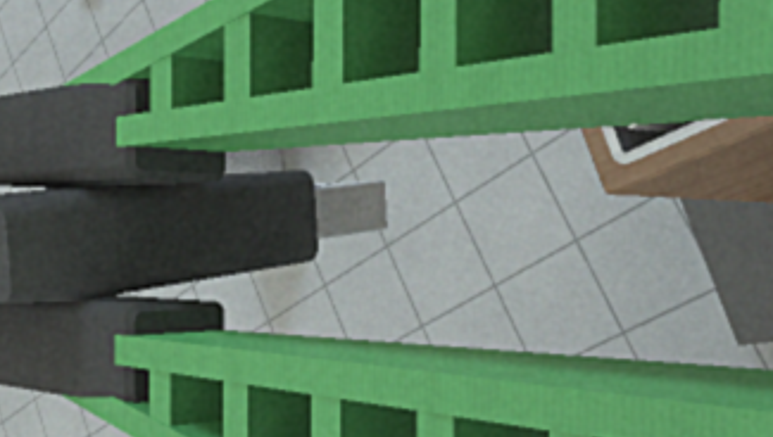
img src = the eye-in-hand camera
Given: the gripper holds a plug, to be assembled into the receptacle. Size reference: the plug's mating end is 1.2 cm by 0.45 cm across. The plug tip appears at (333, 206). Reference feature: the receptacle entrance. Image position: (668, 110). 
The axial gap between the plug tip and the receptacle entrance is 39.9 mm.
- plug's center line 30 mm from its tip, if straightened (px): (88, 199)

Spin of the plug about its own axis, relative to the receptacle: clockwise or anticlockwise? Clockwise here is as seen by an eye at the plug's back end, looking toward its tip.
clockwise

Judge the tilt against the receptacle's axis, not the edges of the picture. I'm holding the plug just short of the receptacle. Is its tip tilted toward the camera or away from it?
Away from the camera.

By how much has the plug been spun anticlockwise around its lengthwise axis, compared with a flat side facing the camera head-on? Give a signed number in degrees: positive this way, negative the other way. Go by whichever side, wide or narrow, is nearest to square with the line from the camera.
-5
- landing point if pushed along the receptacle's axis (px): (561, 212)

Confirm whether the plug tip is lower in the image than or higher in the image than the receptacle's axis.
lower

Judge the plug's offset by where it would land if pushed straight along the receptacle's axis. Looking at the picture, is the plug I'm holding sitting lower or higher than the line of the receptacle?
lower
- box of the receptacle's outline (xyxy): [608, 63, 734, 154]

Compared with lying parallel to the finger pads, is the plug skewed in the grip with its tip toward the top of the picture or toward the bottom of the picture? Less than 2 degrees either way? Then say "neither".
up
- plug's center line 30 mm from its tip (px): (99, 236)

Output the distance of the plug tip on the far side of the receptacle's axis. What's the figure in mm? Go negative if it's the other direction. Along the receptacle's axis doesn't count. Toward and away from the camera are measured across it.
10

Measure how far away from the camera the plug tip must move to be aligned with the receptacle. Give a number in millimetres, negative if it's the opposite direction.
-10
